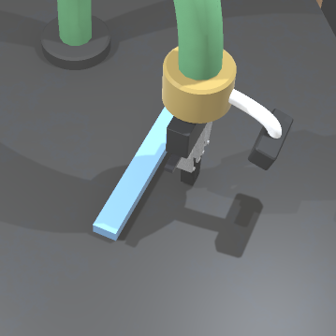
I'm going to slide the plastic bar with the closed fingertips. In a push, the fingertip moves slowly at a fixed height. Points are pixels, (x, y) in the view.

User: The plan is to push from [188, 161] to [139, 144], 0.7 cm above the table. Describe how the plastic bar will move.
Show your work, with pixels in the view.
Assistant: In the view, it goes mostly left.
The center of mass is at [146, 162].
The push's line passes above the center of mass.
Pushing left, above the center of mass, turns it counterclockwise.
Answer: It slides, and turns counterclockwise by about 20° (seen from above).
